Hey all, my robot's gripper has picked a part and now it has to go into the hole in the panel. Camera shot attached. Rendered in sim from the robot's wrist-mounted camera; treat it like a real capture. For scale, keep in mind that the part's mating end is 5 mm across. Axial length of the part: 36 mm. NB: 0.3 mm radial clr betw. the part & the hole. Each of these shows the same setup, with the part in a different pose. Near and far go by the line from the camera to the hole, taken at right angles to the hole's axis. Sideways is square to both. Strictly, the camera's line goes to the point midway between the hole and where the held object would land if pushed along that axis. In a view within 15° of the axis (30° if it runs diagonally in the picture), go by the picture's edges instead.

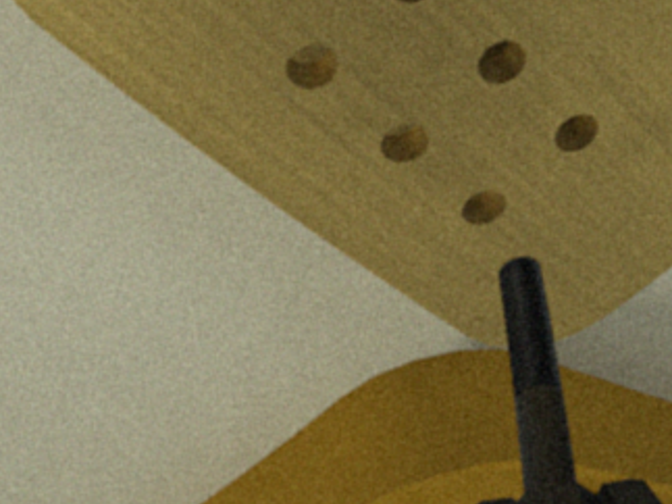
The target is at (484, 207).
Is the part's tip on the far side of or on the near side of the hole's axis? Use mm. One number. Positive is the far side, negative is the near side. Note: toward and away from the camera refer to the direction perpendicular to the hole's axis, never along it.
-0.3
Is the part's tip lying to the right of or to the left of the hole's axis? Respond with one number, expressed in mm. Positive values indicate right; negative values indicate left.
1.2
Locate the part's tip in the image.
(519, 270)
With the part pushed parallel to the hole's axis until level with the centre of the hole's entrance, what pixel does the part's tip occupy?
(492, 202)
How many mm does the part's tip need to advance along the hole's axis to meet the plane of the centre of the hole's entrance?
12.1 mm

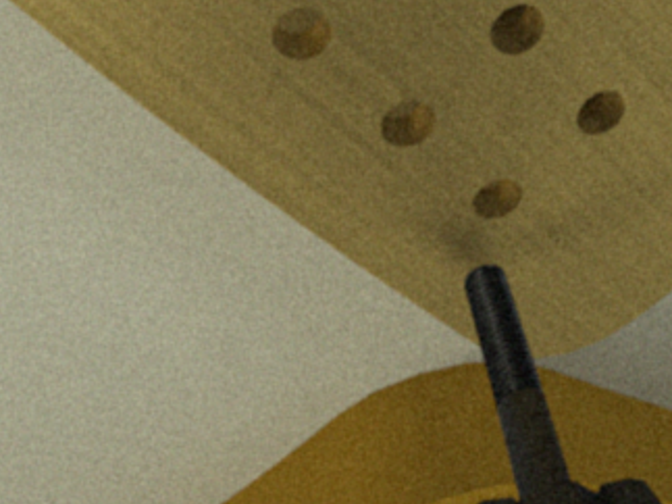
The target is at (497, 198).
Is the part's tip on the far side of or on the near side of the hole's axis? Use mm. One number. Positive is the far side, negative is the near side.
8.7
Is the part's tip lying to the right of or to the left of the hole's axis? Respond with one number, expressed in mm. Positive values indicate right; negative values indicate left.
-4.5
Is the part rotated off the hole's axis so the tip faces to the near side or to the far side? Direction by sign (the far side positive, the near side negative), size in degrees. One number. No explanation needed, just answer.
2
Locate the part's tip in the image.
(484, 278)
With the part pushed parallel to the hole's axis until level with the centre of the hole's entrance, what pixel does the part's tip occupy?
(479, 264)
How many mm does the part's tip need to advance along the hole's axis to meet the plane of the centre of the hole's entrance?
2.4 mm

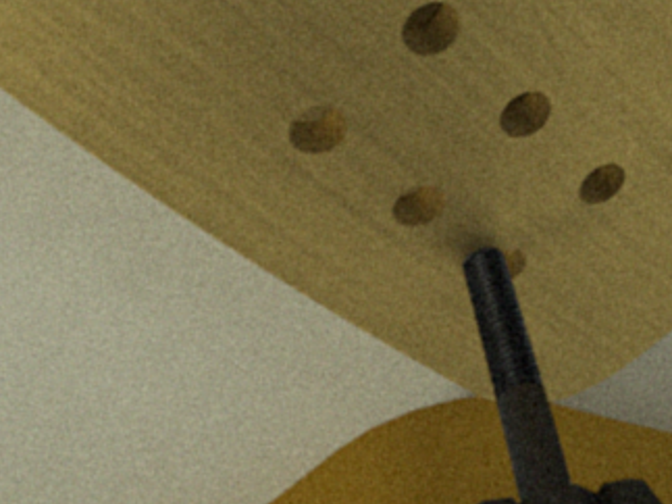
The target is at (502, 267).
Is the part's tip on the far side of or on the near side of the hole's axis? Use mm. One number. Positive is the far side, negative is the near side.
-2.9
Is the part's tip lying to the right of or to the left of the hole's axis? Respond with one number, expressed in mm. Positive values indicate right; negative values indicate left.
-1.7
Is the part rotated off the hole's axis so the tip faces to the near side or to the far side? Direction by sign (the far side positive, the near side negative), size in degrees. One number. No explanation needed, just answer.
-2
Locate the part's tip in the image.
(483, 261)
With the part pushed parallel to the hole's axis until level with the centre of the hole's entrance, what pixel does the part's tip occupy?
(481, 258)
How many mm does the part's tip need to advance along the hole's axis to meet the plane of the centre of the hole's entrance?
0.4 mm

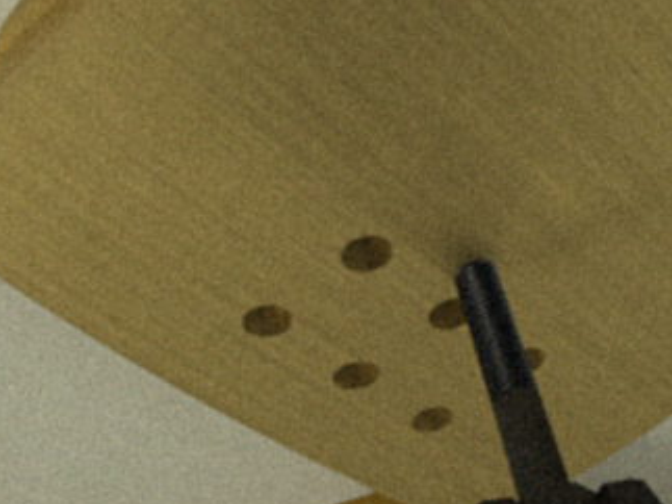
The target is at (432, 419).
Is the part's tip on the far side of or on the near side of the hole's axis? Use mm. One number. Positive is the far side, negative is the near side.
-26.2
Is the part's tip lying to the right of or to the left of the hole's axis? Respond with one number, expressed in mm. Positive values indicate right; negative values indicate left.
9.3
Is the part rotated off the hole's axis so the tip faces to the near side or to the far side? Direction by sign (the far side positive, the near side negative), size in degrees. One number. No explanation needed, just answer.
0
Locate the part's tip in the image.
(474, 274)
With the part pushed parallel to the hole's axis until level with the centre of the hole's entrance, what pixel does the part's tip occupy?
(474, 273)
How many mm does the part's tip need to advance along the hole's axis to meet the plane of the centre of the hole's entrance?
0.2 mm

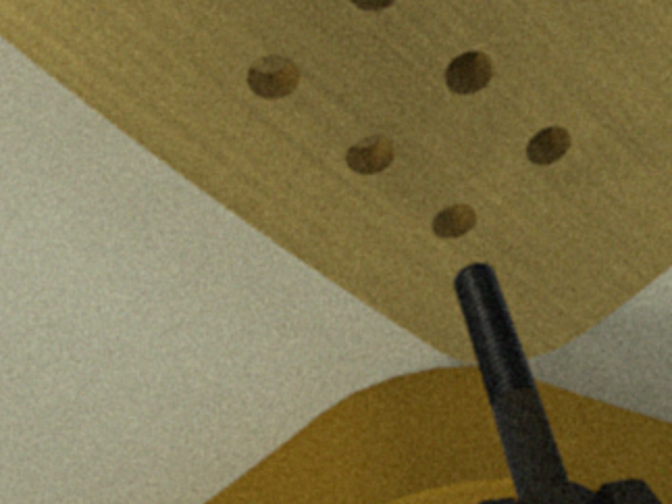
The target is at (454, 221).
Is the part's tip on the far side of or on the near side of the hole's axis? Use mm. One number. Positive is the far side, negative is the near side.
0.0
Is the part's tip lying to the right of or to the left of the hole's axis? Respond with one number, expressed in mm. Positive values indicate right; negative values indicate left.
0.0
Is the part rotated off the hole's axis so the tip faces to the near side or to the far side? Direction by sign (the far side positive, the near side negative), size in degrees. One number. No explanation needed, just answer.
0
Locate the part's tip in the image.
(473, 277)
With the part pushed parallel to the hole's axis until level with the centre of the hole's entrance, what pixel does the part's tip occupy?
(454, 221)
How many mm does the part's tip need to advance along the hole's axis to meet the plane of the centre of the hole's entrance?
9.8 mm

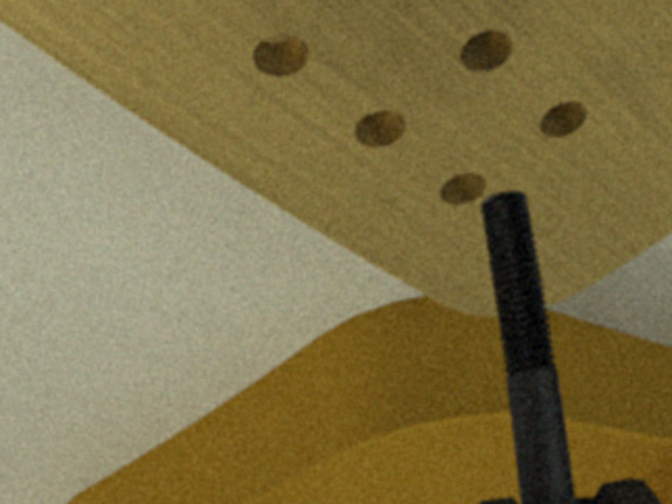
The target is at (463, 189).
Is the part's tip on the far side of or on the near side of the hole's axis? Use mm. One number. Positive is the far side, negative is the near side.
-9.7
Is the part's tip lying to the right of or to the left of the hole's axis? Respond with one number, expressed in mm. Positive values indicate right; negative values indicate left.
3.8
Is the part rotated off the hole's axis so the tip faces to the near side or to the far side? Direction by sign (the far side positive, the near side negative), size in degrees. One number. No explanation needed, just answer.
-15
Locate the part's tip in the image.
(503, 200)
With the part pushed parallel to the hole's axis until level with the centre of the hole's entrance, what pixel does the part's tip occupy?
(479, 125)
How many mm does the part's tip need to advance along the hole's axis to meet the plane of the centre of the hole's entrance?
11.0 mm

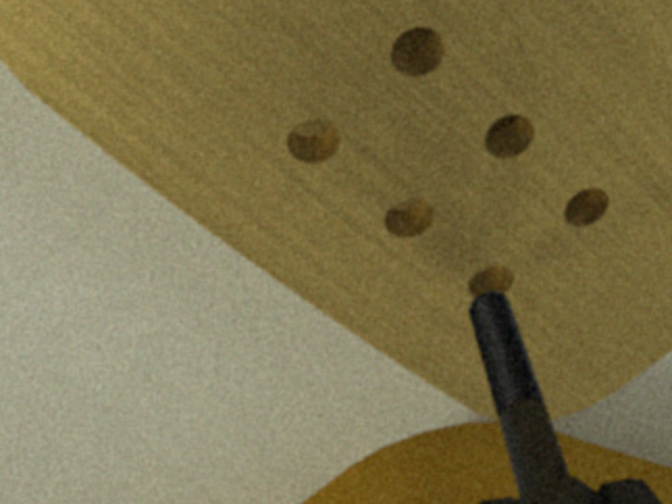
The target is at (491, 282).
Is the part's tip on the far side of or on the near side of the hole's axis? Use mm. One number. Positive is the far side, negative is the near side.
-1.1
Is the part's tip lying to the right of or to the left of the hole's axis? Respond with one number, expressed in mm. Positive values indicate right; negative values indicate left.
-1.2
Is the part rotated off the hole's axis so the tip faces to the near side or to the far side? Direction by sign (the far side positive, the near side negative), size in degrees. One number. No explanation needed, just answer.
7
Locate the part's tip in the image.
(488, 306)
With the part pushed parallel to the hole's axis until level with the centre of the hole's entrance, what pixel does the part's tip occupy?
(479, 280)
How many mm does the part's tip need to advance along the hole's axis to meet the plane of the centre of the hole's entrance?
4.7 mm

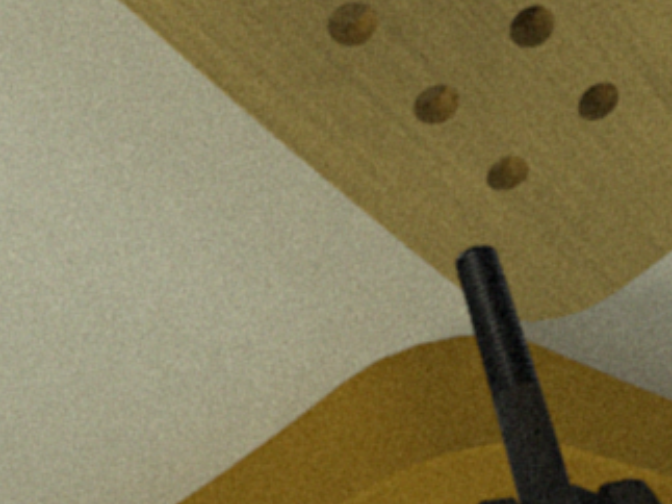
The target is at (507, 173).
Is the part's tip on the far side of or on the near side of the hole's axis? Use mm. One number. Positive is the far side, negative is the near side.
-4.9
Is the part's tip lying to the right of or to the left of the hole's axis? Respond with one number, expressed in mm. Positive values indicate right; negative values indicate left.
-7.1
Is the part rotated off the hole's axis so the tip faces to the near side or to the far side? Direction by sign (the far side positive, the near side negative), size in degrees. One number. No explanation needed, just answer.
-5
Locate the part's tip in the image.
(475, 258)
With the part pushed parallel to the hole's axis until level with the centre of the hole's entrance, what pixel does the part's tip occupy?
(444, 170)
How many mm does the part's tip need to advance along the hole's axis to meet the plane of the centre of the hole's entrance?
16.3 mm
